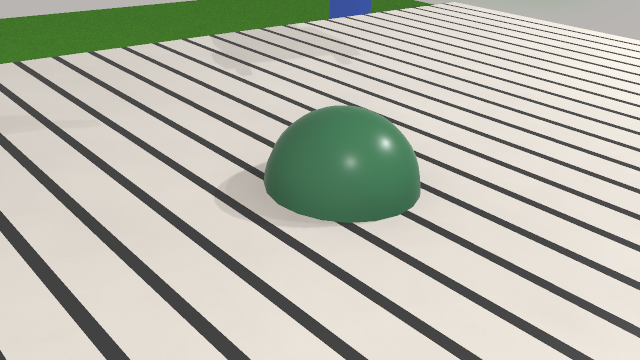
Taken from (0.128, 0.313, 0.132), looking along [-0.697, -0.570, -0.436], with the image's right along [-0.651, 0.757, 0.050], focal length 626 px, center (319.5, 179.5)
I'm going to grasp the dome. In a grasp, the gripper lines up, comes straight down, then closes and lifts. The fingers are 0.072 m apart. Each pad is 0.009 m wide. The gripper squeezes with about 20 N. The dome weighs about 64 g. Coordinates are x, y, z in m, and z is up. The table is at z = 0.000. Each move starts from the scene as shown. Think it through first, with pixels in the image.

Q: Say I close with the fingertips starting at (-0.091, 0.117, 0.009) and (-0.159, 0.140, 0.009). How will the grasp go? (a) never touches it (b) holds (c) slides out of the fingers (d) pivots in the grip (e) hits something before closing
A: Open fingertips: (297, 143) and (409, 123)
Their height above the table: 0.009 m
Way in: a finger hits the dome at (302, 122).
Answer: e

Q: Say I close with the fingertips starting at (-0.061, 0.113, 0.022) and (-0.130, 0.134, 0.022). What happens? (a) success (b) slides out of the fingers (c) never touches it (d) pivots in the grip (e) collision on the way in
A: Open fingertips: (248, 133) and (371, 111)
Their height above the table: 0.022 m
Way in: clear.
The fingers overlap it by 0.007 m from their tips.
They meet a corner or a slope.
That's too steep for friction to hold.
Answer: b
